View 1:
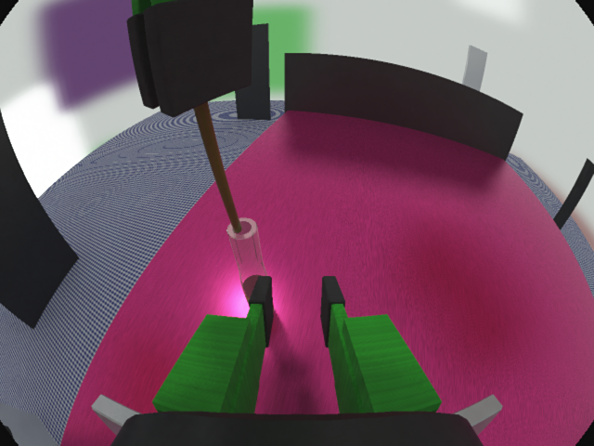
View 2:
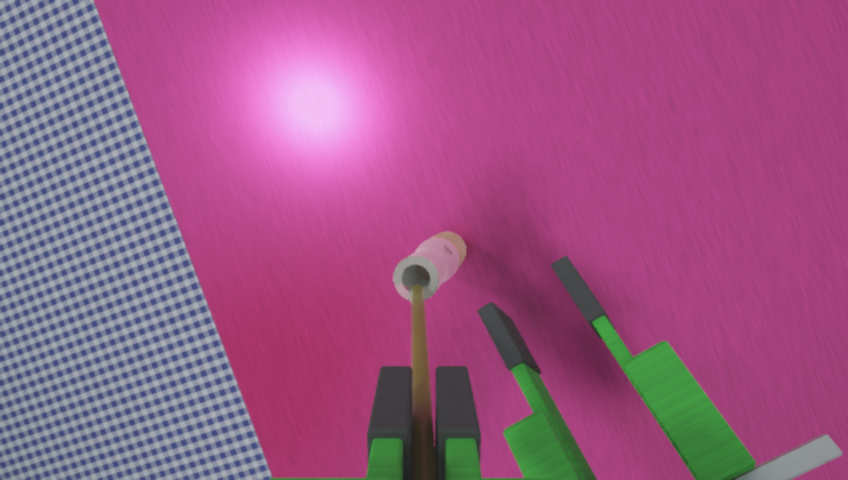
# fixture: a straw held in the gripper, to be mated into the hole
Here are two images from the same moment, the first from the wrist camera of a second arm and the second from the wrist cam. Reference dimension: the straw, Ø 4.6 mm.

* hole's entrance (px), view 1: (241, 227)
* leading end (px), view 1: (237, 229)
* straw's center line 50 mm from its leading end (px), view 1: (214, 158)
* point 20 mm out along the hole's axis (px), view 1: (235, 198)
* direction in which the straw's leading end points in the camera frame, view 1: [-0.05, 0.52, 0.85]
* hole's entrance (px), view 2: (415, 279)
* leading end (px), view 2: (417, 290)
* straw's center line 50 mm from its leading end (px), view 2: (420, 359)
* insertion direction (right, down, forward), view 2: [0.15, -0.08, 0.98]
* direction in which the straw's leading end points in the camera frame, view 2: [-0.03, -0.28, 0.96]
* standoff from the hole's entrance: 2.5 mm
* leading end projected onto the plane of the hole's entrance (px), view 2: (418, 289)
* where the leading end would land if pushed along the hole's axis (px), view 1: (238, 232)
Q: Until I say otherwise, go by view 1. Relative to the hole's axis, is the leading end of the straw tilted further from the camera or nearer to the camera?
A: further
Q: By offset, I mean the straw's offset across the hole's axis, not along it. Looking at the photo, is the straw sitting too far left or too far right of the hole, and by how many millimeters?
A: Too far left, 2.4 mm
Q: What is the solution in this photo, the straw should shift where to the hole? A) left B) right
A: B
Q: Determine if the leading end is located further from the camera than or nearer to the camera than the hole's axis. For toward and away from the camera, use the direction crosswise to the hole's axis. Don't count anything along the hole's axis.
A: nearer
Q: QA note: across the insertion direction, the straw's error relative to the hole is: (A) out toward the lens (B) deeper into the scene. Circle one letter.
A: A
